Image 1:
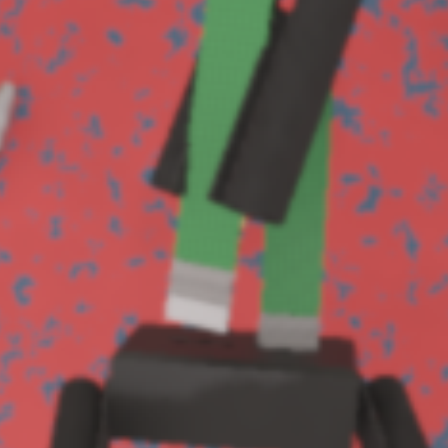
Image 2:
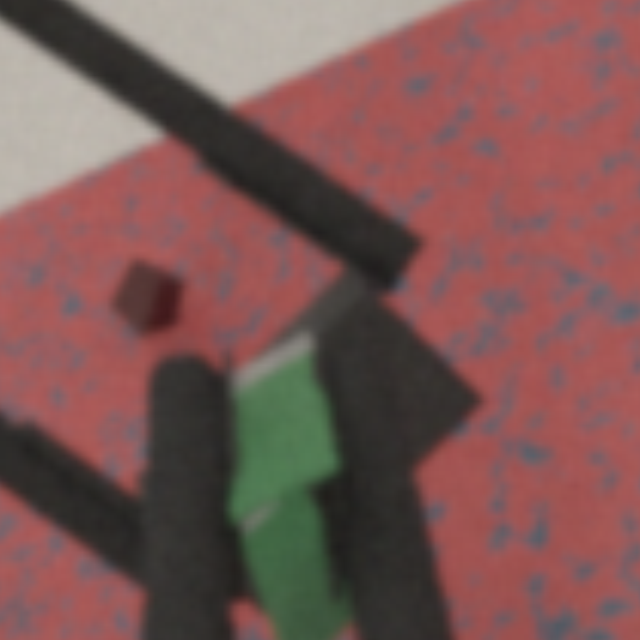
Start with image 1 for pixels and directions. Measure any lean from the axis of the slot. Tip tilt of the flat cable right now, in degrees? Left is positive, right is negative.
+5°
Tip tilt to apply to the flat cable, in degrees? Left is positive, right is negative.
-5°
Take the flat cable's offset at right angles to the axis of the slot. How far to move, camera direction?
15.0 mm away from the camera.
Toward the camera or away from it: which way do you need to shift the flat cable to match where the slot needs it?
Away
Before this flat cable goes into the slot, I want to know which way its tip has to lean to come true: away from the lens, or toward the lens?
Toward the lens
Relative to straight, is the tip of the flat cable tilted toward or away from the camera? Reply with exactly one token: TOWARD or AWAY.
AWAY
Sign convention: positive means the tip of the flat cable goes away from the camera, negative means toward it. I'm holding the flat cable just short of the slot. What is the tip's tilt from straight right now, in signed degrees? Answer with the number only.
3
